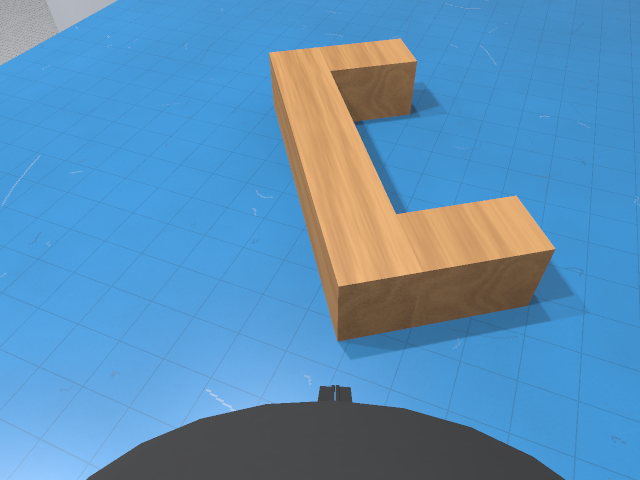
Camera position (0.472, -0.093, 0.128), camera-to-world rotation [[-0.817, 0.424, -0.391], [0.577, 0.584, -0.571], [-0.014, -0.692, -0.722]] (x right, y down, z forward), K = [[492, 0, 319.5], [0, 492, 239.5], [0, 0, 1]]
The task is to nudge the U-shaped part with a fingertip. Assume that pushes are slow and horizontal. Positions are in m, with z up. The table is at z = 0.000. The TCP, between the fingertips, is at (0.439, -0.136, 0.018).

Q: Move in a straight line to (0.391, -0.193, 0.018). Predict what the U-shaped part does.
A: It slides along with almost no turn.
